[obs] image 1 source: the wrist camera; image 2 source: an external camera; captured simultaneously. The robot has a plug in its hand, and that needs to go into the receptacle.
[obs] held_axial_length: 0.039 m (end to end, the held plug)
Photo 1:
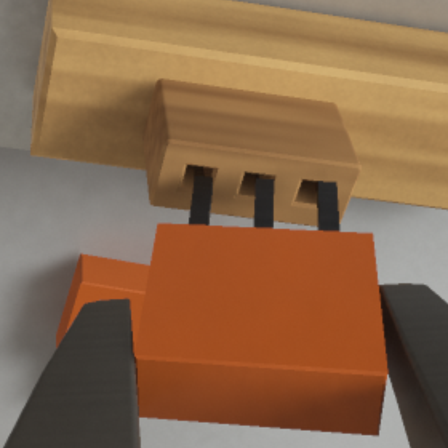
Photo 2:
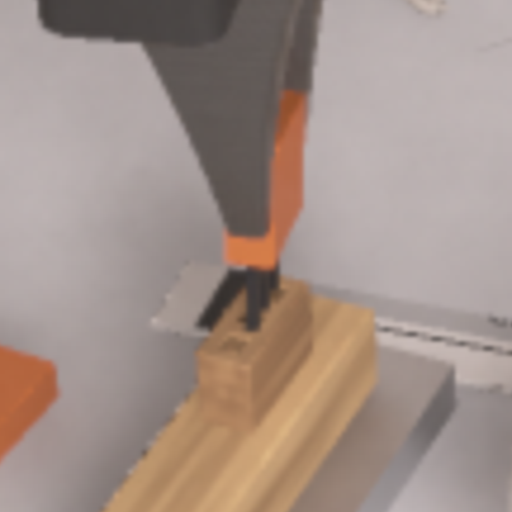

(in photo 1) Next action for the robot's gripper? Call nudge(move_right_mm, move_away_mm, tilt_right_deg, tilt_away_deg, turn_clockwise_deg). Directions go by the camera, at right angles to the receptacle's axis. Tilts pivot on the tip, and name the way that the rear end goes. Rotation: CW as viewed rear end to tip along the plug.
nudge(-1.3, 1.9, 9, 4, 13)
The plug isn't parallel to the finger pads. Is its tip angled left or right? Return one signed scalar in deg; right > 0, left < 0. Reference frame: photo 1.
+10
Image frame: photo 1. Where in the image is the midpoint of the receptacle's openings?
[255, 187]
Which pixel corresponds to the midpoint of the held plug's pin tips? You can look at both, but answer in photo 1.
[264, 186]
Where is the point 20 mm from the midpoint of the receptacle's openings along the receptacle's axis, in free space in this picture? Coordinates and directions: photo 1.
[279, 285]
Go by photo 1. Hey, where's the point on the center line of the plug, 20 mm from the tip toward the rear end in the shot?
[261, 282]
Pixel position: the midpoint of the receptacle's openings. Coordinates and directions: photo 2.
[253, 316]
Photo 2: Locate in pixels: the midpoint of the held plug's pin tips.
[262, 308]
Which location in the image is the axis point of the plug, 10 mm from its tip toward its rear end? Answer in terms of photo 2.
[263, 260]
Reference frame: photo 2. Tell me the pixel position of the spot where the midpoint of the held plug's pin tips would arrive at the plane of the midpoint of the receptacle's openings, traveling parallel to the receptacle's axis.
[263, 320]
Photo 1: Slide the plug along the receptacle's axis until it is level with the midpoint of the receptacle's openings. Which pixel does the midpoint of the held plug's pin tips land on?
[261, 174]
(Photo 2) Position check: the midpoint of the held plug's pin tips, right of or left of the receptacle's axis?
right
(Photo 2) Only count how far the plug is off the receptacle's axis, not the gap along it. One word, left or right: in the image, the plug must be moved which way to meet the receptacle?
left
